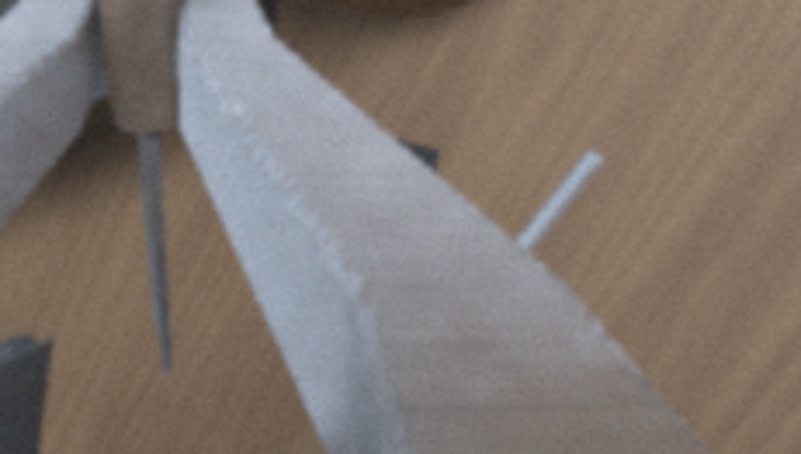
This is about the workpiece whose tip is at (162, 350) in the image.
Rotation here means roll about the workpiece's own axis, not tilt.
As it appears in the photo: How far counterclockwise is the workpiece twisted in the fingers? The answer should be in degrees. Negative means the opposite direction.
10.8

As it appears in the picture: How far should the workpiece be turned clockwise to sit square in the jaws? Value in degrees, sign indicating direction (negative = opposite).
10.8

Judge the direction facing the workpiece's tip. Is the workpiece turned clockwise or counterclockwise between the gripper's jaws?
Clockwise

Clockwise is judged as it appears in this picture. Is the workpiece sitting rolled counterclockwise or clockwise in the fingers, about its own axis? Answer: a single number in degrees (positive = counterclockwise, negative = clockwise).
10.8
